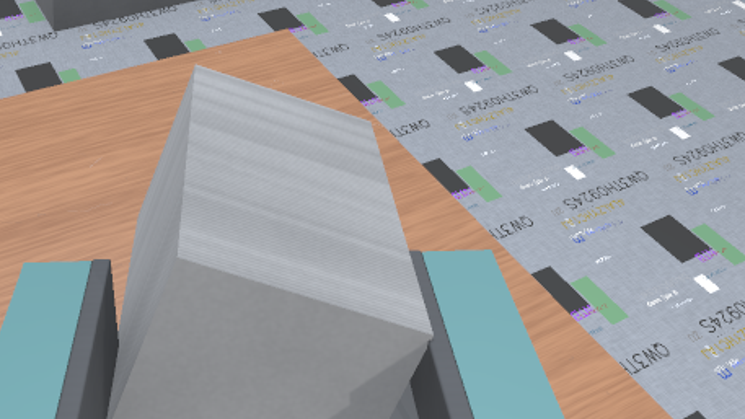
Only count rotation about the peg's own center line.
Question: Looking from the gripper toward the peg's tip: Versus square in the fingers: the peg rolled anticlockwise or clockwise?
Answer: clockwise
